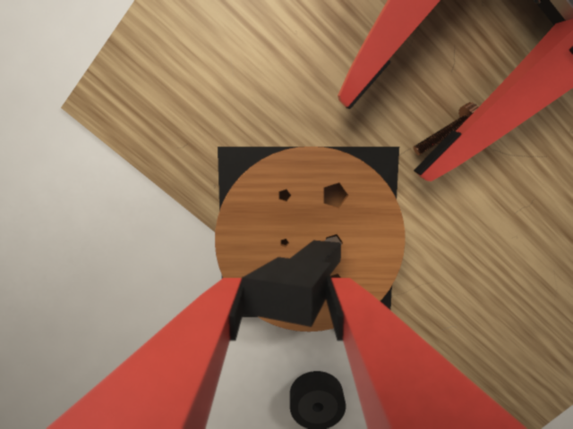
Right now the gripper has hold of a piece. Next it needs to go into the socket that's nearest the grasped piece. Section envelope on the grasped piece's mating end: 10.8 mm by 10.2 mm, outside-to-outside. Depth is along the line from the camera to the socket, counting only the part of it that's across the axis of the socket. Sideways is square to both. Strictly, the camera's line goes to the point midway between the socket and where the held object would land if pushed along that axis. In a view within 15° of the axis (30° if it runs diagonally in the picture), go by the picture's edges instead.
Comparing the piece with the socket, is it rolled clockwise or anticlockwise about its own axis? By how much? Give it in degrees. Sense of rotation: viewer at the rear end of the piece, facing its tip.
0.0°
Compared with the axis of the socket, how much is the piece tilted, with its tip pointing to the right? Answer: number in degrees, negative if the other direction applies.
18.7
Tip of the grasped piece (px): [333, 243]
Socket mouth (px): [333, 242]
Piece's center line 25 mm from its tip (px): [324, 253]
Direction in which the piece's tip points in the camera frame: [0.37, -0.15, 0.92]
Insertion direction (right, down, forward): [0.00, -0.16, 0.99]
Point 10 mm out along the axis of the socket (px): [335, 246]
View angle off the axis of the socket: 16.2°
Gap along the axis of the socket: 2.5 mm
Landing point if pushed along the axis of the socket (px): [333, 242]
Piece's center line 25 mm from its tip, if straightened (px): [339, 253]
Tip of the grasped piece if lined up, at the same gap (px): [334, 243]
